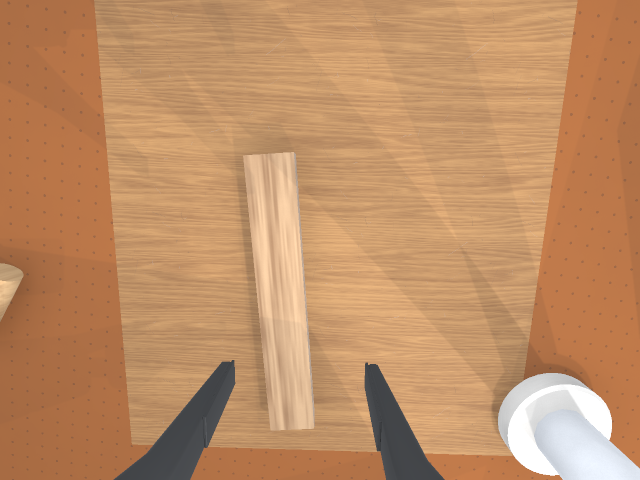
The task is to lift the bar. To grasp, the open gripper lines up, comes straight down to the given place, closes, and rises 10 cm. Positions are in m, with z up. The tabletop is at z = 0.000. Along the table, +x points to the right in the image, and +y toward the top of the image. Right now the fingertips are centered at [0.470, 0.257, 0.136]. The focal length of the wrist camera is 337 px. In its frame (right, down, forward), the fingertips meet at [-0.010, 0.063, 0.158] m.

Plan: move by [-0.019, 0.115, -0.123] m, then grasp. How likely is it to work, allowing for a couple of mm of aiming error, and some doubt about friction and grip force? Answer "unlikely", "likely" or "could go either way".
could go either way

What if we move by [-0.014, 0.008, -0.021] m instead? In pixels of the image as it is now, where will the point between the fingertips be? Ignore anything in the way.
[276, 337]

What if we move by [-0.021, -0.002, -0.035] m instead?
[266, 341]

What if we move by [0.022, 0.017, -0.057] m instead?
[341, 297]

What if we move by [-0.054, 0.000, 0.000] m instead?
[185, 372]

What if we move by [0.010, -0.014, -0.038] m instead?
[321, 359]

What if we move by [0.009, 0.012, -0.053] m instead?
[320, 306]

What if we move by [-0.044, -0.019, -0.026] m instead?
[224, 376]

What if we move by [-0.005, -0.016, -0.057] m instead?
[297, 345]
